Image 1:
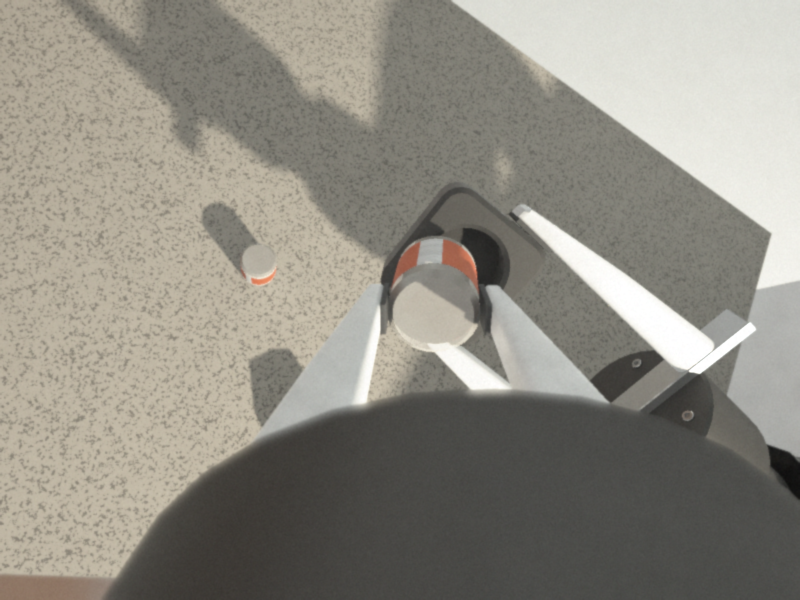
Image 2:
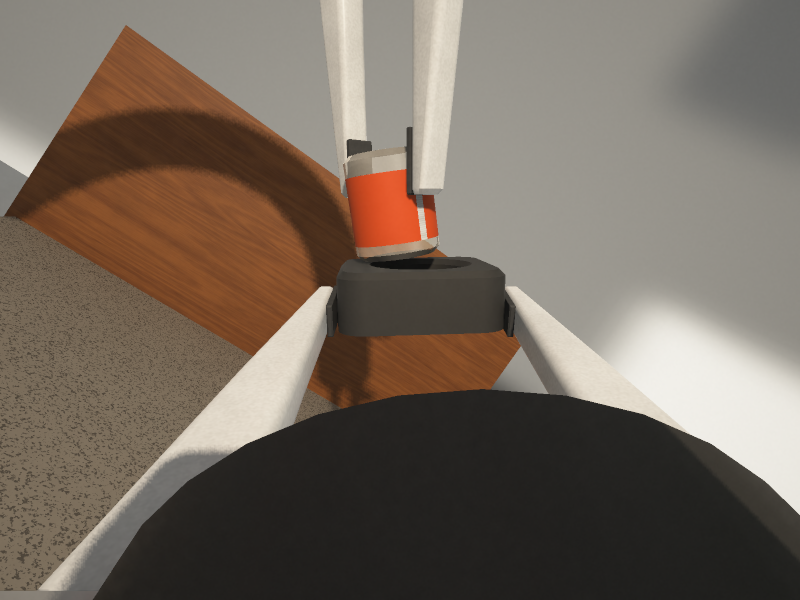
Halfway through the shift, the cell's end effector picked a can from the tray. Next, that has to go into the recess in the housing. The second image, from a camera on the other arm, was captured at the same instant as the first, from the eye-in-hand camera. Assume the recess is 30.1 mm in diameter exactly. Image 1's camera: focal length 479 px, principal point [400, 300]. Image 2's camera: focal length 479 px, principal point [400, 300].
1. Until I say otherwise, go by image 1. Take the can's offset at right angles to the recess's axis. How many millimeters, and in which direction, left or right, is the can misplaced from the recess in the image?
10.1 mm, left

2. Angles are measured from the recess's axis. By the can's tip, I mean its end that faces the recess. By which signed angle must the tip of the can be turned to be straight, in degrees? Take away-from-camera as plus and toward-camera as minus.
+5°

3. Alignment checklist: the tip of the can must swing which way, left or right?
left
